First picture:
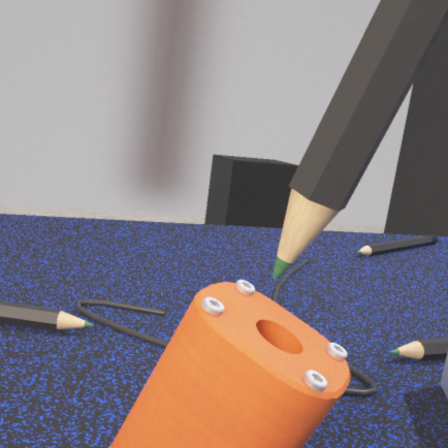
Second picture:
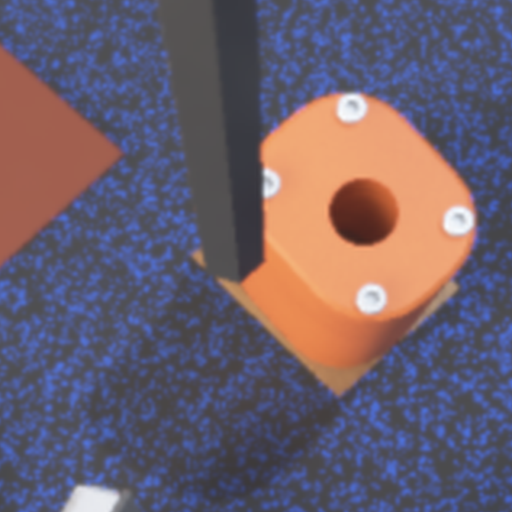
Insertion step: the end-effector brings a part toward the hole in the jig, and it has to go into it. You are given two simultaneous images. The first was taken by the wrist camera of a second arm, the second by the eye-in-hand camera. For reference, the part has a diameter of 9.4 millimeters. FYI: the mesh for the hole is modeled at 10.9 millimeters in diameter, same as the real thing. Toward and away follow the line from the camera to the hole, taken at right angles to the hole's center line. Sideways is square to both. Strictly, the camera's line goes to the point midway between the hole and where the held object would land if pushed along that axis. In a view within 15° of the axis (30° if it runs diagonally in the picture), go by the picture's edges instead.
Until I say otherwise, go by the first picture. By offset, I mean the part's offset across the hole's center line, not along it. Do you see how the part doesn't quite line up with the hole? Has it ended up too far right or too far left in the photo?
It's ended up too far left.
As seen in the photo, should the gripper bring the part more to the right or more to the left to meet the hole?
It should bring it more to the right.
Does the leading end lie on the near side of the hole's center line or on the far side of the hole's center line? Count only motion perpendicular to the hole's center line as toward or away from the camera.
near side
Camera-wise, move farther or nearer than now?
Farther
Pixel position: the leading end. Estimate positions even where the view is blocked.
(275, 277)
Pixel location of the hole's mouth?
(279, 336)
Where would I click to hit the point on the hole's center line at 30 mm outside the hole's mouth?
(360, 212)
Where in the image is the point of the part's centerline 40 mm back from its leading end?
(406, 25)
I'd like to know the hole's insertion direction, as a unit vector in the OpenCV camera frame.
[-0.43, 0.82, 0.39]
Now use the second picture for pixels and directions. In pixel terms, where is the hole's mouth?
(363, 212)
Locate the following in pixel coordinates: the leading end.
(235, 277)
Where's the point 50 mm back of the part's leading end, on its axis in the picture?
(223, 168)
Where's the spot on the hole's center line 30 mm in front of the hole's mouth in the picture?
(388, 158)
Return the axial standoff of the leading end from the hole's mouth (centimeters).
1.87 cm
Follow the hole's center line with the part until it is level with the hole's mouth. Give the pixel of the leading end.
(231, 302)
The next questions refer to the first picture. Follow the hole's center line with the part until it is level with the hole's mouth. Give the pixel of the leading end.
(220, 365)
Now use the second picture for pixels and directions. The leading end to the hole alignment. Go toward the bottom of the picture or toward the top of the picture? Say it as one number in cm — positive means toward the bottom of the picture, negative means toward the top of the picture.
-1.40
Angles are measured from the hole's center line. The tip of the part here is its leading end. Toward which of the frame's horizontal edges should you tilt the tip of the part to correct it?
Toward the top edge
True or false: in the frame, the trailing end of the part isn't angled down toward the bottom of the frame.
True
